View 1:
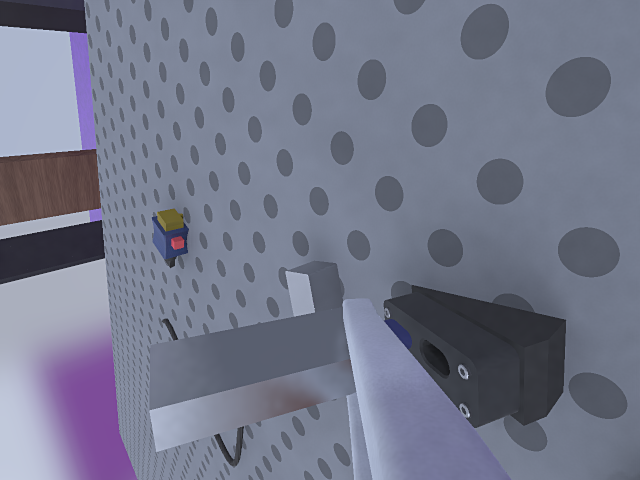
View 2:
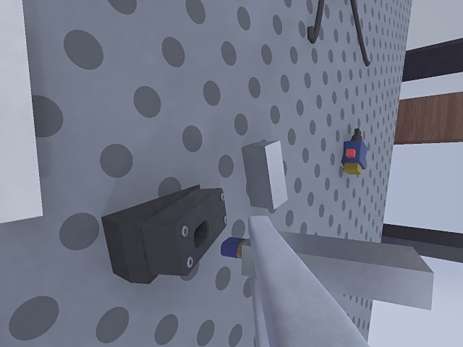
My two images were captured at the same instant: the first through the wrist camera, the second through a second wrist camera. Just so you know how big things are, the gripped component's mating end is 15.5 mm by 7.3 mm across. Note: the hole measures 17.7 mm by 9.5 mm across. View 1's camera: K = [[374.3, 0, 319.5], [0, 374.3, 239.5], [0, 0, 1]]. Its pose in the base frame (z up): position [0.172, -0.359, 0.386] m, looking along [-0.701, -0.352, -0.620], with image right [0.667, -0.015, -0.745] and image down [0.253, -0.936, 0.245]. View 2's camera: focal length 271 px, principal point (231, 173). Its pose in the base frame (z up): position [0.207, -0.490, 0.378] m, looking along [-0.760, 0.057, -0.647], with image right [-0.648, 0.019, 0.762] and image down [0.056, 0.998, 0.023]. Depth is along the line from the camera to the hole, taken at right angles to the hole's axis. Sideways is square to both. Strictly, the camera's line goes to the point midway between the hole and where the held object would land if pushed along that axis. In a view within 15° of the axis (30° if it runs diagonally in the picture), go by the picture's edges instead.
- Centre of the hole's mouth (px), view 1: (433, 357)
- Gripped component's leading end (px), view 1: (400, 333)
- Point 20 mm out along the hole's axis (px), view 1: (386, 372)
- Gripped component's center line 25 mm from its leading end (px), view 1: (341, 347)
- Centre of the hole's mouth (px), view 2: (201, 234)
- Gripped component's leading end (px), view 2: (226, 245)
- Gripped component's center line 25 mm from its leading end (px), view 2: (272, 252)
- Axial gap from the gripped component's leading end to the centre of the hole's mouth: 9 mm
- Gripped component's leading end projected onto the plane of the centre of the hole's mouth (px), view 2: (209, 245)
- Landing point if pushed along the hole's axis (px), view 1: (421, 327)
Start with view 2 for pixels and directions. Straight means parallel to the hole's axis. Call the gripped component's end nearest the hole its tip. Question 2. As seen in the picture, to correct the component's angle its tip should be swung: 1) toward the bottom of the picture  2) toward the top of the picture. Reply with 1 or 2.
1
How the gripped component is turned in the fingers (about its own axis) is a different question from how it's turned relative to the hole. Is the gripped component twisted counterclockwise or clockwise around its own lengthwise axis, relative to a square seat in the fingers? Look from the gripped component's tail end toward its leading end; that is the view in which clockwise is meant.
Clockwise
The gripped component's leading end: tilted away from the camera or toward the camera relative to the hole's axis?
Away
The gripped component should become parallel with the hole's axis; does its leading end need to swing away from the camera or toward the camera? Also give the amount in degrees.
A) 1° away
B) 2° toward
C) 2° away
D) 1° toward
B
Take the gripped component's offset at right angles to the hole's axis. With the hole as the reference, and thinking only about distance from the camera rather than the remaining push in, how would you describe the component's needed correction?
Closer to the camera
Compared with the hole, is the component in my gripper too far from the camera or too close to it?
It's too far from the camera.
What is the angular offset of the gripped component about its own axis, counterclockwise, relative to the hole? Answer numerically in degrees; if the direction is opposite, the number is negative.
-8
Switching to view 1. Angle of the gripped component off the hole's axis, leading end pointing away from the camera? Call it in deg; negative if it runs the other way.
7
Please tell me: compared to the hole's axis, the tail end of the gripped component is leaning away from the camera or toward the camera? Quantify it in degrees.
7° toward
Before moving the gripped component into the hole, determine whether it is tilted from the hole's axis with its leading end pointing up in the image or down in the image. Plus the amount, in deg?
2° down
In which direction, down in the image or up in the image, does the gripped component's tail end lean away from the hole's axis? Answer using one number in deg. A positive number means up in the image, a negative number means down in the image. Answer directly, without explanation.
2
